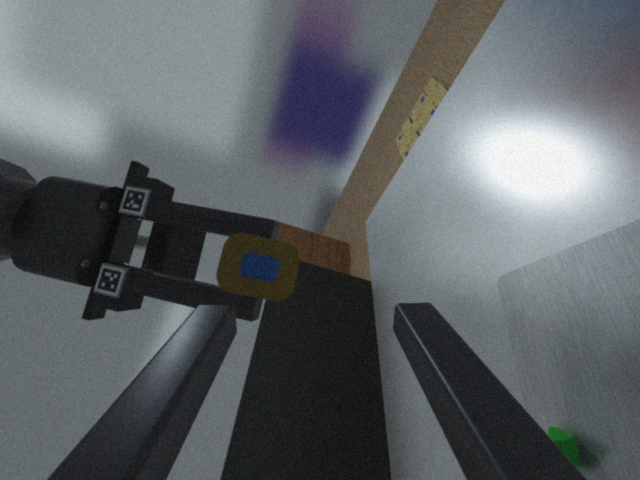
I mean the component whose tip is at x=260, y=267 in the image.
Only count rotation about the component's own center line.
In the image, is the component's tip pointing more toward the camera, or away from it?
toward
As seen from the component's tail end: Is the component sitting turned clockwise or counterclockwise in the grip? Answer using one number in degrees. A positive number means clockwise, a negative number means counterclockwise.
0.0
